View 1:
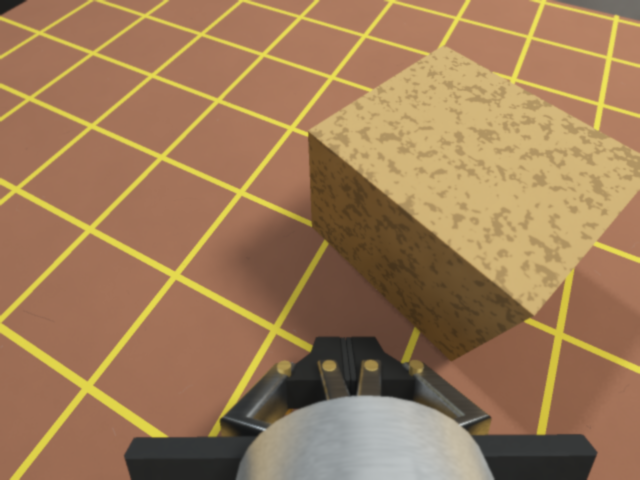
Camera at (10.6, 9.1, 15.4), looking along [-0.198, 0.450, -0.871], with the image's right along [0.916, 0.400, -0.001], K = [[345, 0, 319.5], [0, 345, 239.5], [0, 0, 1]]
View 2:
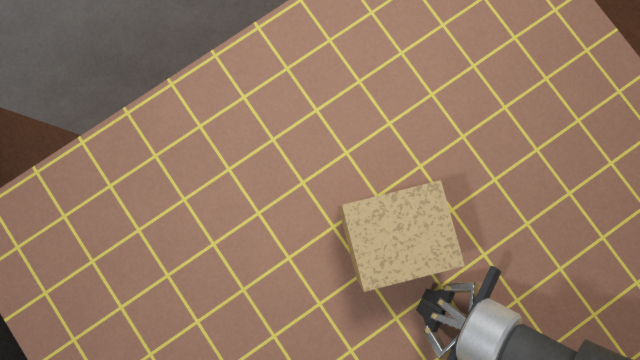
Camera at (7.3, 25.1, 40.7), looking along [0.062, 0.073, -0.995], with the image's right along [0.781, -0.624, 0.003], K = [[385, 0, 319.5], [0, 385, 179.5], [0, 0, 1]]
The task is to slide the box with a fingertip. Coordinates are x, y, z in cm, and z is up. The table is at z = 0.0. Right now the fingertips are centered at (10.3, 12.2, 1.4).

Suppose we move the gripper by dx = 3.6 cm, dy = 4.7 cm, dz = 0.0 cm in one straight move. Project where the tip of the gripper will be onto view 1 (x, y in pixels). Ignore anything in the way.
(461, 281)

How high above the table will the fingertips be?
1.4 cm

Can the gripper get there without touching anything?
No

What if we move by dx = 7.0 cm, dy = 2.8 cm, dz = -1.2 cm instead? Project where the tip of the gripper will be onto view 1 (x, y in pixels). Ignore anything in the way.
(523, 362)
